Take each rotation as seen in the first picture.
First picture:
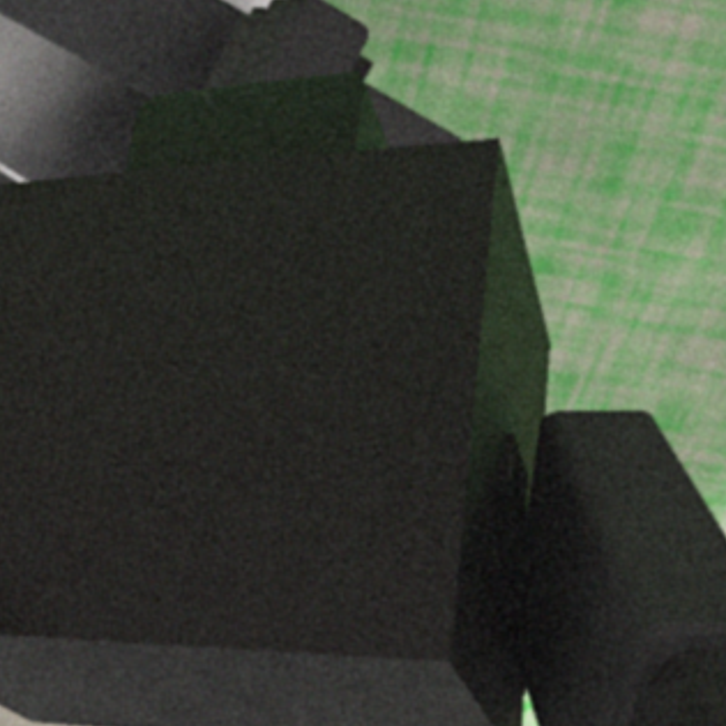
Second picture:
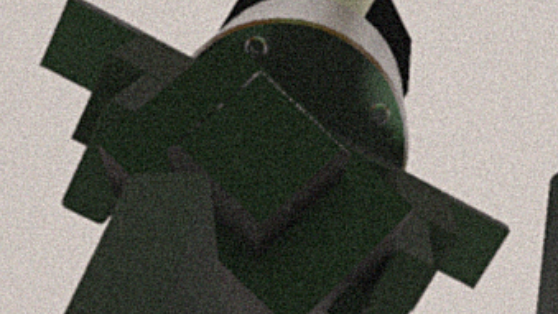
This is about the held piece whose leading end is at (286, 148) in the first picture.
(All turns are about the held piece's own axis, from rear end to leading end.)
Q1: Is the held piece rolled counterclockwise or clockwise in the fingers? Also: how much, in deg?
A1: 20° counterclockwise

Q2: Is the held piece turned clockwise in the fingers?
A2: No
